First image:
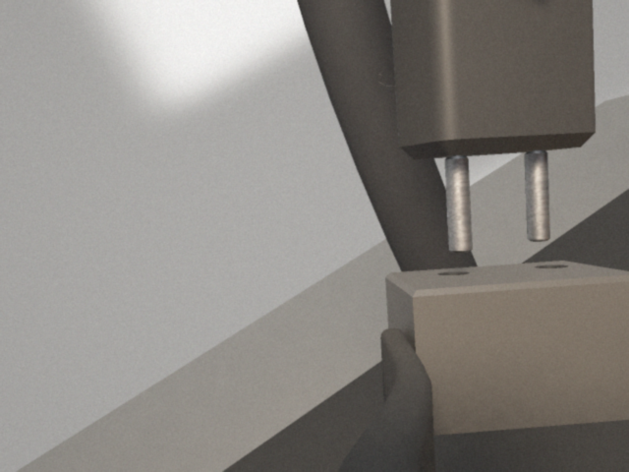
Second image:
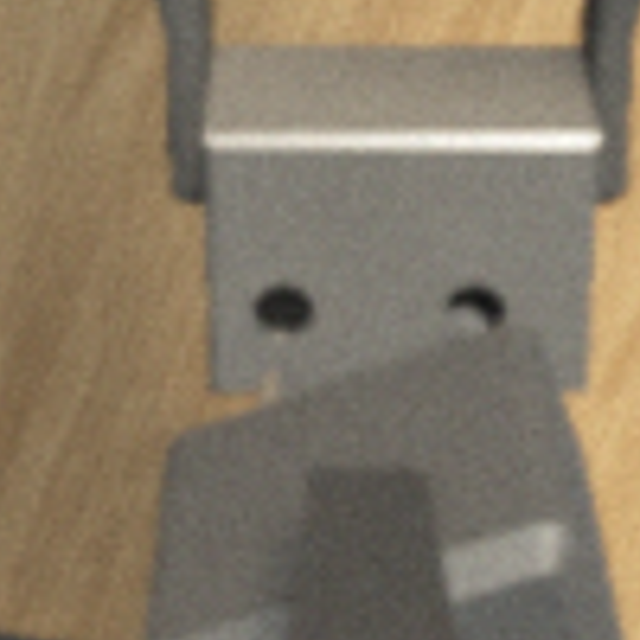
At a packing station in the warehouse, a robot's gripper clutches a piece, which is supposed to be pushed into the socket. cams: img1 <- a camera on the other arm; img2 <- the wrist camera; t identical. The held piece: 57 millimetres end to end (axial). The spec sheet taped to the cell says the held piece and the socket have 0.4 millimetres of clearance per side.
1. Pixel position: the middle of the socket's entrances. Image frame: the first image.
x=502, y=270

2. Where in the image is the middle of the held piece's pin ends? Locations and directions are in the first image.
x=501, y=246

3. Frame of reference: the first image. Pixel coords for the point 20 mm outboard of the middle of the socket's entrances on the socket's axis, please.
x=496, y=165

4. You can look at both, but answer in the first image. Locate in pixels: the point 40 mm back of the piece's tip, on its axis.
x=492, y=35

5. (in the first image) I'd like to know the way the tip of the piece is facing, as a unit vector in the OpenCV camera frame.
[0.08, 0.99, 0.10]

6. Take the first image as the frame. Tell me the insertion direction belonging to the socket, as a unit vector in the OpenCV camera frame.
[0.07, 1.00, 0.04]

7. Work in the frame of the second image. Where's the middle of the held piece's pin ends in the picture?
x=370, y=356

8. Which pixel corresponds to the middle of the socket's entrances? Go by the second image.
x=379, y=312

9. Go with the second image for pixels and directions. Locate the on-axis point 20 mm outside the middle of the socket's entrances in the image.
x=381, y=420

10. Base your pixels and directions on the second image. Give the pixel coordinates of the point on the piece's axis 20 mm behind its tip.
x=375, y=457

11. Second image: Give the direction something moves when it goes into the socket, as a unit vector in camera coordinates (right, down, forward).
[0.00, -0.37, 0.93]

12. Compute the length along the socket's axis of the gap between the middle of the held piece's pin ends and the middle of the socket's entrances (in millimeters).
4 mm

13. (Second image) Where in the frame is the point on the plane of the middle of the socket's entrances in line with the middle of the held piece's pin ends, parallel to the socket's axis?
x=370, y=333

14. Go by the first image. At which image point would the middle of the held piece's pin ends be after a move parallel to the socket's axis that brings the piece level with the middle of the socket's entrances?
x=502, y=268

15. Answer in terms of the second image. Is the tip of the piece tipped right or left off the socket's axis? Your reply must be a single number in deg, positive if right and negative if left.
-1

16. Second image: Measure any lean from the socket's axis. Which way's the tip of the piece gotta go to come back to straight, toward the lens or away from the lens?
Toward

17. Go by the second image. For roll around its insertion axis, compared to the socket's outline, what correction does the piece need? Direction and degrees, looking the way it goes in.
Clockwise 20°

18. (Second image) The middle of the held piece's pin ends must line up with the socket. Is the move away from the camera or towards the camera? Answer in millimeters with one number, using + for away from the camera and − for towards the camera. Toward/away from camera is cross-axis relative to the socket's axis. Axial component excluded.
-2

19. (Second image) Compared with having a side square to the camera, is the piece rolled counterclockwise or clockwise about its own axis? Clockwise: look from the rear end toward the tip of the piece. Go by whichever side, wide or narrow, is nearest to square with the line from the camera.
Counterclockwise
